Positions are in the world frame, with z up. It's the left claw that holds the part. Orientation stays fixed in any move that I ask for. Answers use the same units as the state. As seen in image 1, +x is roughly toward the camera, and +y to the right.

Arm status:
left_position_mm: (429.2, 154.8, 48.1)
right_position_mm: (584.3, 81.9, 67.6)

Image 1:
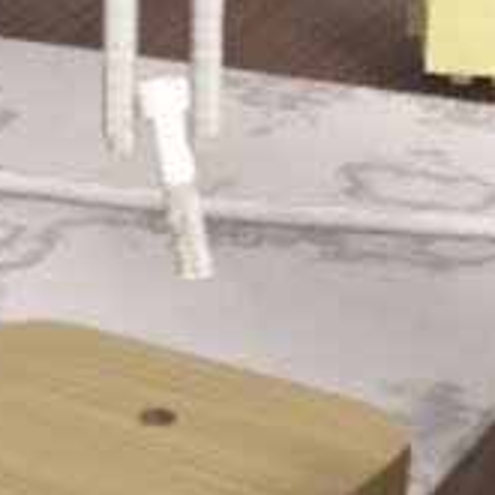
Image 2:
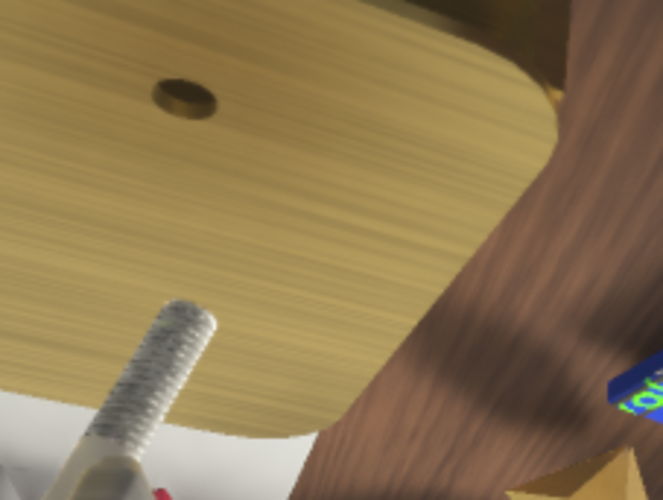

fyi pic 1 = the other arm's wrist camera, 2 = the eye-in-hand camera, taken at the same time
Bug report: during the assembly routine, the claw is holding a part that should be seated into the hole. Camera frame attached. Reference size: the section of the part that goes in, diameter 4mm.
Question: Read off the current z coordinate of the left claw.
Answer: 48.1 mm
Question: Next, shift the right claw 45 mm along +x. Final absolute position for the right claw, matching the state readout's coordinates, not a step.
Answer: (629.3, 81.9, 67.6)
